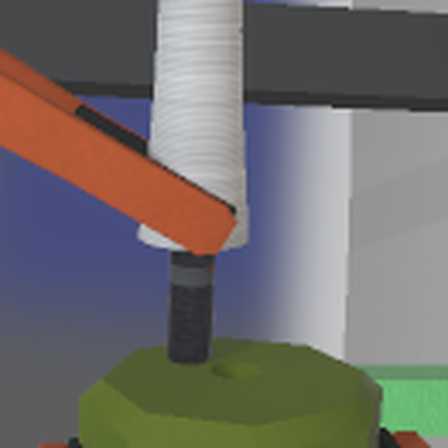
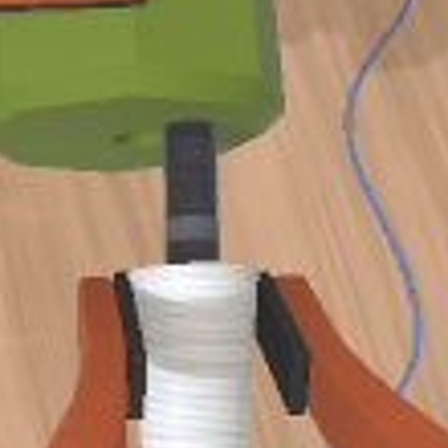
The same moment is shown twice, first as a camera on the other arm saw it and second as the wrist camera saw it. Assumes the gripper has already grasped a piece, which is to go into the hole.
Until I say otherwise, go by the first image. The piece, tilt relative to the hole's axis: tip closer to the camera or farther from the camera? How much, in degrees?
2 degrees farther
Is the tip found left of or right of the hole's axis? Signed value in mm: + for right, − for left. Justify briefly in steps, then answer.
Tip at (188, 357), hole at (235, 370)
Gap along the axis ≈ 0.2 mm
Pushed straight in, it lands at (188, 359)
Its miss has a component of 47.2 px left
Scale that way ≈ 8.3 px/mm
Offset = 47.2 / 8.3 = 5.7 mm
Answer: -5.7
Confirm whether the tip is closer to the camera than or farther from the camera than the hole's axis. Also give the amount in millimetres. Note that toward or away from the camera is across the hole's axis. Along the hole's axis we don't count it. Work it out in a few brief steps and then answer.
The first image: tip at (188, 357), hole at (235, 370)
The second image: tip at (189, 126), hole at (140, 138)
Let g be the gap along the axis, d the offset away from the first image's camera, and s the offset to the right in the first image
s ≈ -5.7 mm
In the first image it looks 1.5 mm out along the axis: 0.94 g + 0.33 d + 0.01 s = 1.5
In the second image it looks 5.1 mm across the axis (right is positive): 0.97 d - 0.23 s = 5.1
Solving: g = 0.3 mm, d = 3.9 mm
Answer: 3.9 mm farther
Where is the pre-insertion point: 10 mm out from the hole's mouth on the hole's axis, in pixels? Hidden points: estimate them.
(237, 290)
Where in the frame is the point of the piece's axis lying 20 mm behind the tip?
(194, 199)
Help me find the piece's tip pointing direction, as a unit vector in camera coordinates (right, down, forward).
[-0.02, 1.00, 0.06]
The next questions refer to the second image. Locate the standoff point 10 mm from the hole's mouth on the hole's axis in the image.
(145, 229)
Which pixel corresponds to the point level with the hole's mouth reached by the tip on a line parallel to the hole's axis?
(189, 124)
